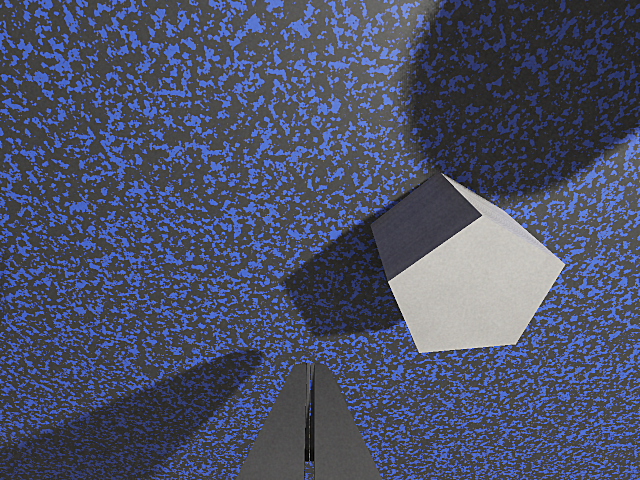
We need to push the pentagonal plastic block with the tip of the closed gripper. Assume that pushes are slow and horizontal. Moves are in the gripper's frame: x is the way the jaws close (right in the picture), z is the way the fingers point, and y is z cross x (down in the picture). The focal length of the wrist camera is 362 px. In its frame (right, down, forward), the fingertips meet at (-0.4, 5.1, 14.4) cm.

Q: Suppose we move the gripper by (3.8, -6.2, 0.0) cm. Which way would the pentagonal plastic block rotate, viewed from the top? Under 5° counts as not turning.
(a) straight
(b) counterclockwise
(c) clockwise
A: c

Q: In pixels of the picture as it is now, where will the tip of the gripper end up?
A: (432, 229)

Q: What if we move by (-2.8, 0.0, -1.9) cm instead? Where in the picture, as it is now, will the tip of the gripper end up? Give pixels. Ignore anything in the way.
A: (229, 410)
